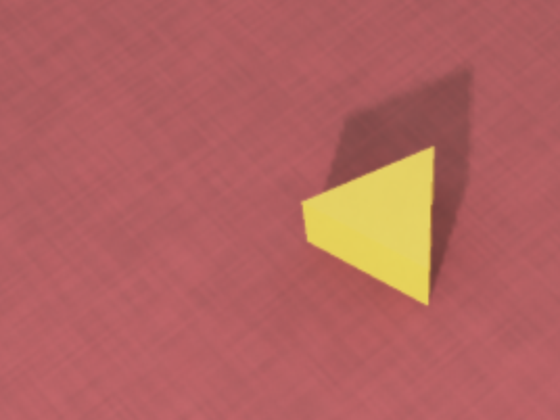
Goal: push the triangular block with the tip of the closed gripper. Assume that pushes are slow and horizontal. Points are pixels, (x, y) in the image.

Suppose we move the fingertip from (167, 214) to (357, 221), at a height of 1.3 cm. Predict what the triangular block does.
It slides along with almost no turn.
